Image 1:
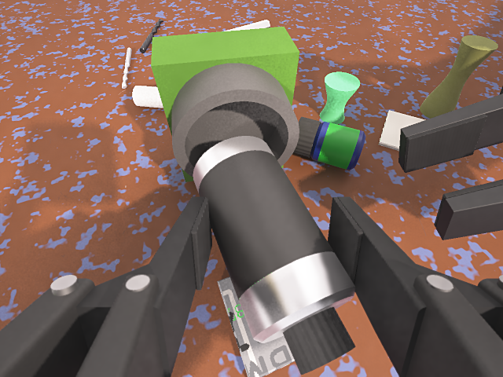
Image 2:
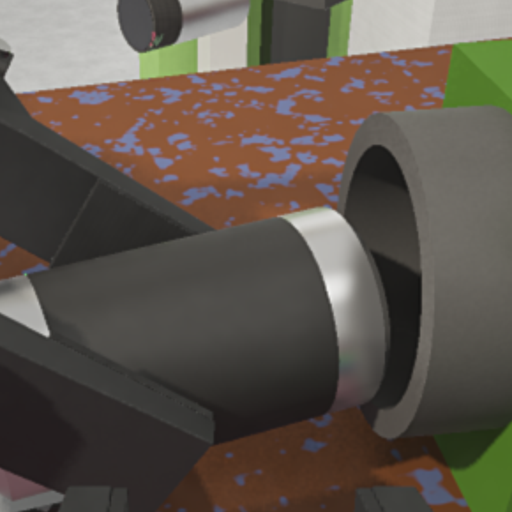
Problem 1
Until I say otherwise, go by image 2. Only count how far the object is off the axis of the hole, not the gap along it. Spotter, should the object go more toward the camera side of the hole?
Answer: Yes
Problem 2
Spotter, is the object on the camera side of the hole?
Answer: No
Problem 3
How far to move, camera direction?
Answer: 7.2 mm toward the camera.
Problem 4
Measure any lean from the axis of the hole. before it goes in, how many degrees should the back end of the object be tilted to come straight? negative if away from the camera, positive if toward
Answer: -9°
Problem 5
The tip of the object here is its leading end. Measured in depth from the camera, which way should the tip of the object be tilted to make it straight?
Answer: Toward the camera
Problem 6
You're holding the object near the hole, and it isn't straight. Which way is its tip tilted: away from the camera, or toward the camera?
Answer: away
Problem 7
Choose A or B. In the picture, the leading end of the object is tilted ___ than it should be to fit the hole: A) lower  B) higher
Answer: B
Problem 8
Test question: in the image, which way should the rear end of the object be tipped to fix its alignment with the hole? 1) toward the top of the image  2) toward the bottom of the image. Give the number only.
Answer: 1
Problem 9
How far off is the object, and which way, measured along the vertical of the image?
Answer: 3.9 mm toward the bottom
